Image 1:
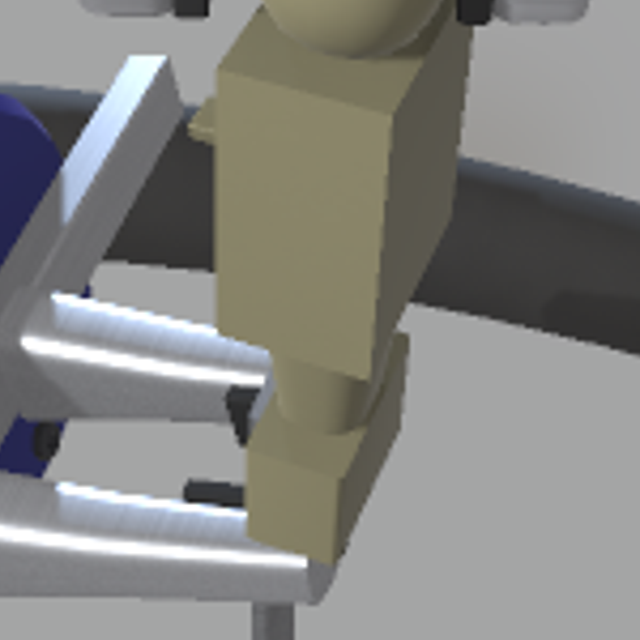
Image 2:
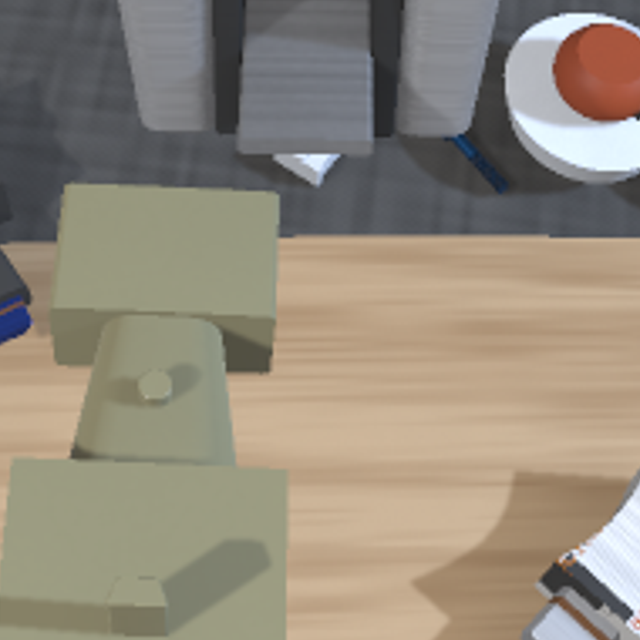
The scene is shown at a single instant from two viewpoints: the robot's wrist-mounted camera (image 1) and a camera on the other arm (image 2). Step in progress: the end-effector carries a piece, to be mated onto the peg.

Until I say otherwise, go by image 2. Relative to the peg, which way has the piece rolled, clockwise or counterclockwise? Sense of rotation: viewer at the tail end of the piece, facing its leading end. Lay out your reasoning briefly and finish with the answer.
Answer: Across its leading end, its midline runs from (66, 212) to (276, 221)
Matched to the peg, that would run from (67, 216) to (277, 217)
So it's rolled about 4° clockwise
Final answer: Clockwise
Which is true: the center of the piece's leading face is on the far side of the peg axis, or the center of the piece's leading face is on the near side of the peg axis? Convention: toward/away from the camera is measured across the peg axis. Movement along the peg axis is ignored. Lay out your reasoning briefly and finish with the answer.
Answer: Image 2: leading end at (171, 216), peg at (305, 146)
Image 1: leading end at (324, 481), peg at (274, 379)
Let g be the gap along the axis, d the offset away from image 2's camera, and s the offset to the right in image 2
s ≈ -10.5 mm
In image 2 it looks 6.0 mm out along the axis: 0.76 g + 0.65 d + 0.04 s = 6.0
In image 1 it looks 4.5 mm across the axis (right is positive): 0.93 d + 0.36 s = 4.5
Solving: g = 0.8 mm, d = 8.9 mm
Final answer: Far side
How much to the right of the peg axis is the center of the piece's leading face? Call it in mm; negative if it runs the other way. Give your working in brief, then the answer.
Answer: Leading end at (171, 216), peg at (305, 146)
Gap along the axis ≈ 0.7 mm
Pushed straight on, it lands at (172, 209)
Its miss has a component of 129.4 px left
Scale that way ≈ 12.28 px/mm
Offset = 129.4 / 12.28 = 10.5 mm
Final answer: -10.5
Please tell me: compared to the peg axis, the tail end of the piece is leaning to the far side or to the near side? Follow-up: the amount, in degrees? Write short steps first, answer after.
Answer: Leading end at (171, 216)
30 mm back along its center line: (148, 542)
If it were straight, that would be at (148, 540)
The difference has a component of 2.7 px to the far side
At about 5.74 px/mm, that's 2.7 / 5.74 = 0.5 mm
Its tail end leans asin(0.5 / 30) = 1° that way, so its leading end points to the near side
Final answer: Far side, 1°
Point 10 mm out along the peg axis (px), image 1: (275, 306)
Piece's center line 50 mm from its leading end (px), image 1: (352, 41)
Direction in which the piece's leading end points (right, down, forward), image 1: [-0.06, 0.60, 0.80]
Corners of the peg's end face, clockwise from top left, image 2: (237, 138), (373, 140), (372, 155), (237, 153)
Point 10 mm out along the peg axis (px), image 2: (303, 246)
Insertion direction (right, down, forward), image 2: [0.00, -0.90, 0.44]
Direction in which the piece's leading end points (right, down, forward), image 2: [0.00, -0.91, 0.42]
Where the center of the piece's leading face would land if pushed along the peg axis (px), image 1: (324, 486)
